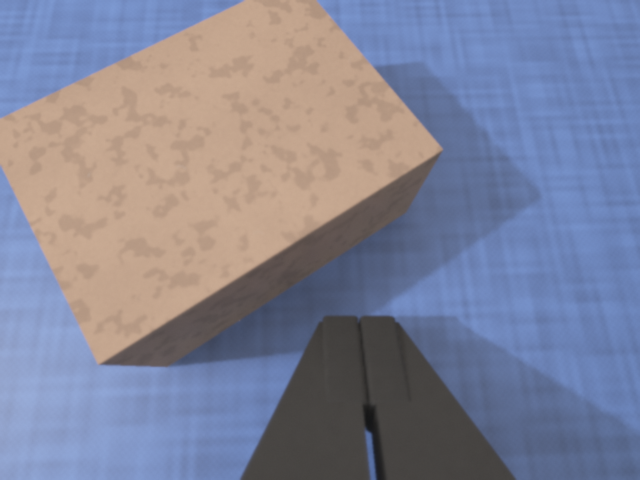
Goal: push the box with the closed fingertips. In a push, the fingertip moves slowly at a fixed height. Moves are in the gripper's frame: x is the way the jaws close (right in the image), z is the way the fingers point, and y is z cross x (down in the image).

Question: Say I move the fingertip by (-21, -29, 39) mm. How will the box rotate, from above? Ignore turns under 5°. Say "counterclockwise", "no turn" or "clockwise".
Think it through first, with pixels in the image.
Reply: The push goes from (357, 330) to (269, 136).
In the image, it goes mostly up.
The center of mass is at (229, 177). Projected to the push's height, it's at (232, 184).
The push's line passes right of the center of mass.
Pushing up, right of the center of mass, turns it counterclockwise.
Answer: counterclockwise

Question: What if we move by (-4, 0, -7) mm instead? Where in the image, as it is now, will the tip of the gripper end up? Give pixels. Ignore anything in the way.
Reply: (338, 357)

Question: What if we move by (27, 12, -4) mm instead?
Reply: (470, 378)
